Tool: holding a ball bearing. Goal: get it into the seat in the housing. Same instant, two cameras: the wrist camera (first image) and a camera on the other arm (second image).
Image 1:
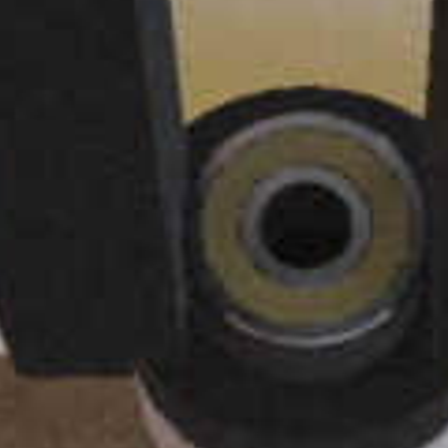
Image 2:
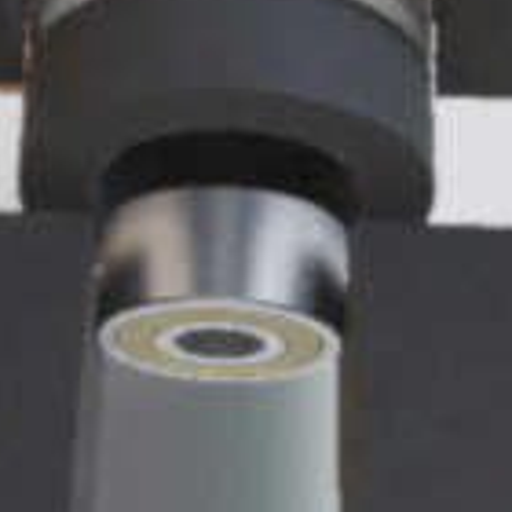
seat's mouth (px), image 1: (309, 257)
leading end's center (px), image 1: (308, 269)
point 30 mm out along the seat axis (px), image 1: (304, 36)
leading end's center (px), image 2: (224, 237)
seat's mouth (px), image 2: (226, 200)
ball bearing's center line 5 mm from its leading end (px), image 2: (221, 299)
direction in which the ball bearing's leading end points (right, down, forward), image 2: [0.04, -0.94, 0.35]
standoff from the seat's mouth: 0.0021 m
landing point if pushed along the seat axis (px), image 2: (225, 213)
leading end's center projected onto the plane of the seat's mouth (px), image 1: (309, 281)
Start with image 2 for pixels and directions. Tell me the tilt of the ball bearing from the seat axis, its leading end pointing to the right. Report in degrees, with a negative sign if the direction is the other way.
+1
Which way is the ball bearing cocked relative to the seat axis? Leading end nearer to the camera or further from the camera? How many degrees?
5° nearer
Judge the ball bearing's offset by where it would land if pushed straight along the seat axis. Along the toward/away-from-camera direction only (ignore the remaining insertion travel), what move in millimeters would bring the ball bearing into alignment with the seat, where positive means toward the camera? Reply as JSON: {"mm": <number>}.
{"mm": 2.1}
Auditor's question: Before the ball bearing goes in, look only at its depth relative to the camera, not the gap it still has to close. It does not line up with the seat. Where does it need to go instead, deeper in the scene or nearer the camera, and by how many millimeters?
Nearer the camera, 2.1 mm
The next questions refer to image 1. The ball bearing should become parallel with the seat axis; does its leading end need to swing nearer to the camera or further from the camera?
nearer
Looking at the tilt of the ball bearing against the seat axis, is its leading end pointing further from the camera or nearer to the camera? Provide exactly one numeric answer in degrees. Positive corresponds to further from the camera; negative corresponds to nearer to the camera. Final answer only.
+5
